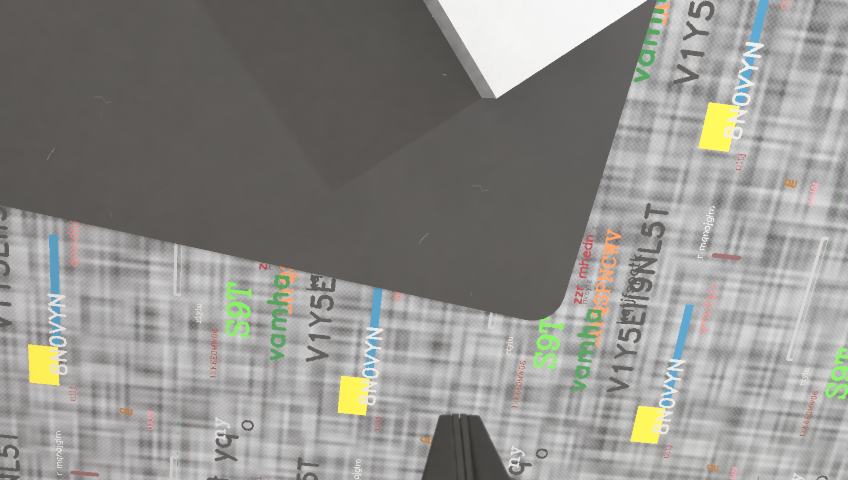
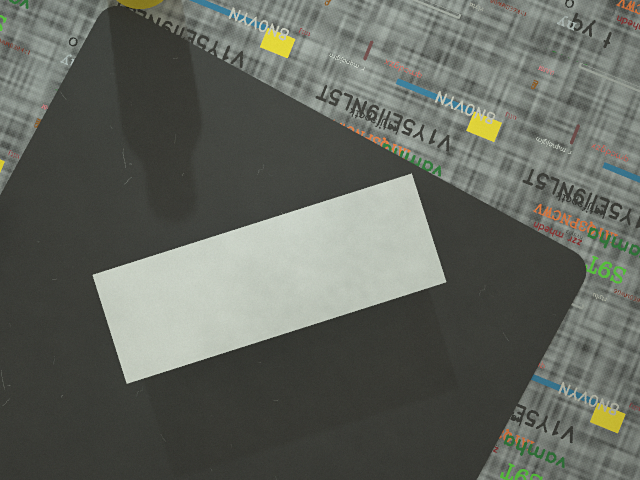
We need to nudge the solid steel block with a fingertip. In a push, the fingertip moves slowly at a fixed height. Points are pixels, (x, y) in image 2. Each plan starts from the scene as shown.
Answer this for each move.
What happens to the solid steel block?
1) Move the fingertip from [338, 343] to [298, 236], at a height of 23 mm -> It slides, and turns counterclockwise by about 30° (seen from above).
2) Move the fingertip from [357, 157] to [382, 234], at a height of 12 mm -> It slides, and turns clockwise by about 20° (seen from above).
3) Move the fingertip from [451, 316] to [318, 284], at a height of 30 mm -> It slides, and turns counterclockwise by about 15° (seen from above).
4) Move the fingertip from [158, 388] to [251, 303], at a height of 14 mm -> It slides, and turns clockwise by about 15° (seen from above).
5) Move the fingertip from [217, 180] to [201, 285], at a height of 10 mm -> It slides, and turns counterclockwise by about 25° (seen from above).
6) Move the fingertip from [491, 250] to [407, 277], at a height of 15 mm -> It slides along with almost no turn.
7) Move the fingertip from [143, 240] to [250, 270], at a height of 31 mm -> It slides, and turns counterclockwise by about 15° (seen from above).
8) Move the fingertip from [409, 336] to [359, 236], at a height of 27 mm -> It slides, and turns counterclockwise by about 20° (seen from above).
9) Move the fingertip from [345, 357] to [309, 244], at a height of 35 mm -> It slides, and turns counterclockwise by about 25° (seen from above).
